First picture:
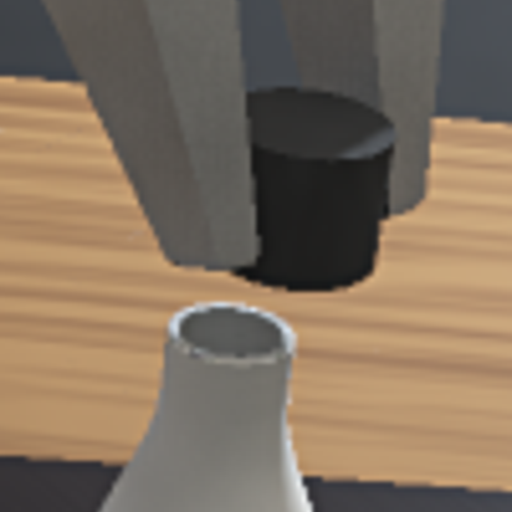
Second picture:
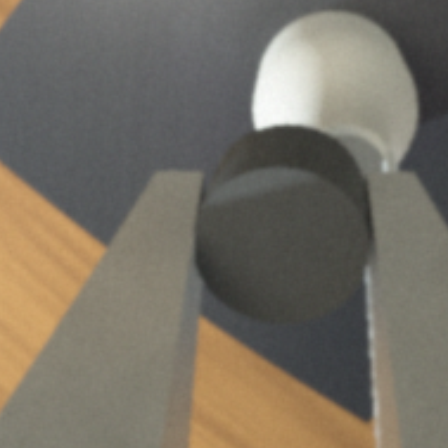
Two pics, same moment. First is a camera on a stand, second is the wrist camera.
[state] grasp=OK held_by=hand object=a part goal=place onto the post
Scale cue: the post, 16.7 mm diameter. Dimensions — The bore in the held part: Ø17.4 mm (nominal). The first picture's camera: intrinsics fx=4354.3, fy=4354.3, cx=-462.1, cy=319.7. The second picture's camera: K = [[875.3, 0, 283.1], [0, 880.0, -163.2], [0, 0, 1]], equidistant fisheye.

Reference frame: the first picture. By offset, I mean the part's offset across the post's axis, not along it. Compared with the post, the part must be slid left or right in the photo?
Left
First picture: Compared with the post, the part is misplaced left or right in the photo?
Right
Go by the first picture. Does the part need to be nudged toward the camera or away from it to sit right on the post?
Toward it
